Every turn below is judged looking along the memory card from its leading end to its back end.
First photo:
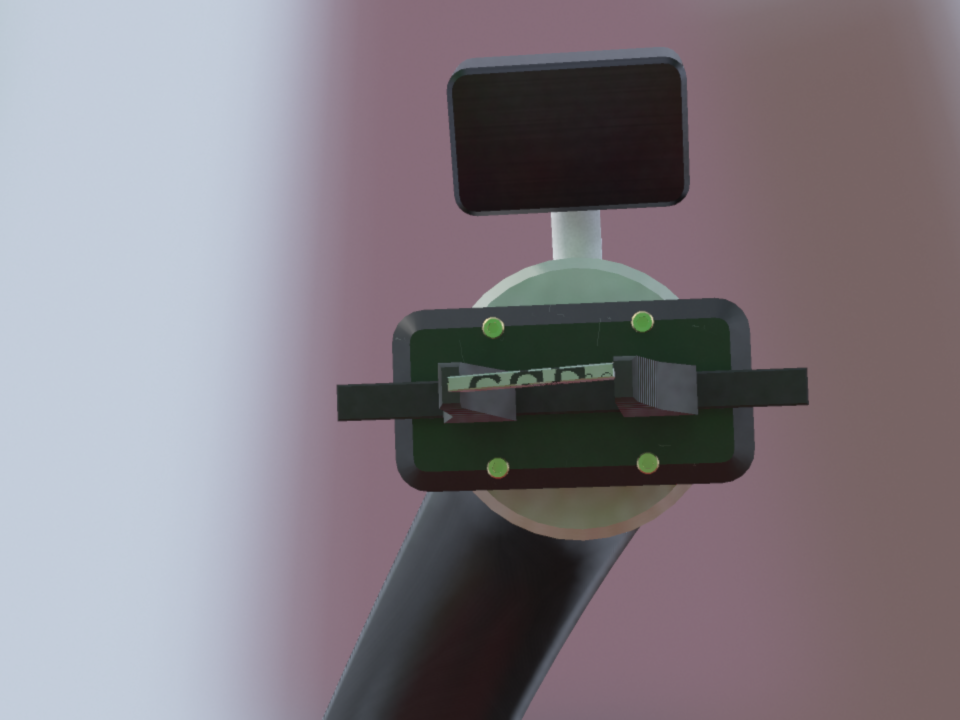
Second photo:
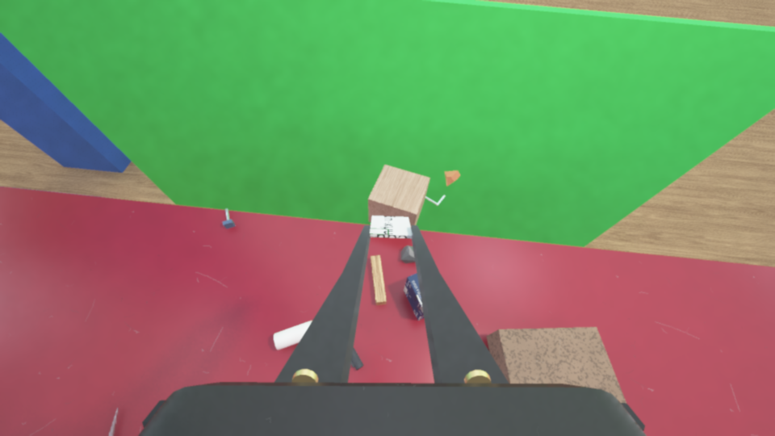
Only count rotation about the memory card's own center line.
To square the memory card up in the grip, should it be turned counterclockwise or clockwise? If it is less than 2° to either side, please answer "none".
Clockwise
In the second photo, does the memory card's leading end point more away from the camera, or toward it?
Away
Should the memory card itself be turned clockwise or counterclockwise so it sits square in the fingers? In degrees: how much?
3° clockwise
